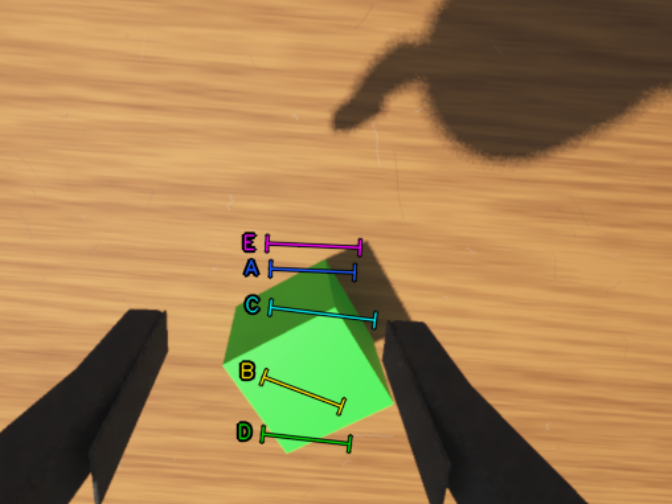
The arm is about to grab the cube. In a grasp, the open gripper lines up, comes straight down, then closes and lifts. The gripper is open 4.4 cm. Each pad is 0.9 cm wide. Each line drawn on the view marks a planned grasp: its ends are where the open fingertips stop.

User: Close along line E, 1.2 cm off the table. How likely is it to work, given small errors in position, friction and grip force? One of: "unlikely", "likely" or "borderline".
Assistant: unlikely
